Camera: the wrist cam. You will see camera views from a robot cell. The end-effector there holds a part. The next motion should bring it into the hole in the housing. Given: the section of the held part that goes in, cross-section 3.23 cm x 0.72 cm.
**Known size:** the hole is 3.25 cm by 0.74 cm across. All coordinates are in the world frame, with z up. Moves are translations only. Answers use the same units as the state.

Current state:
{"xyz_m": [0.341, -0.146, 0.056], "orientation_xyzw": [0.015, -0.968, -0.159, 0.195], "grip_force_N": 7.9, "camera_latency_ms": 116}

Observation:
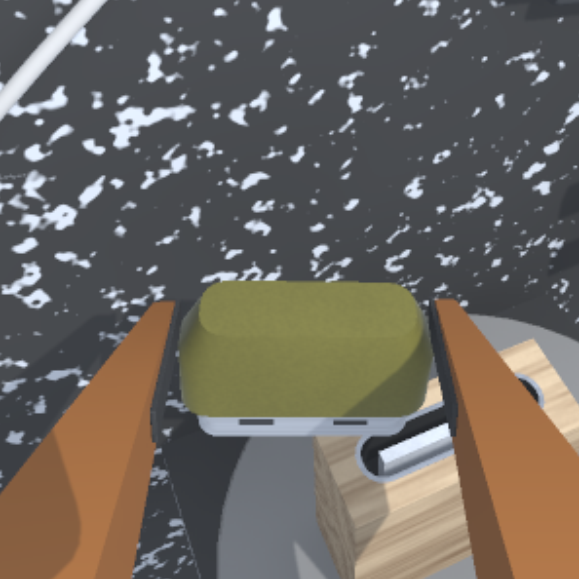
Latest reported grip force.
7.9 N
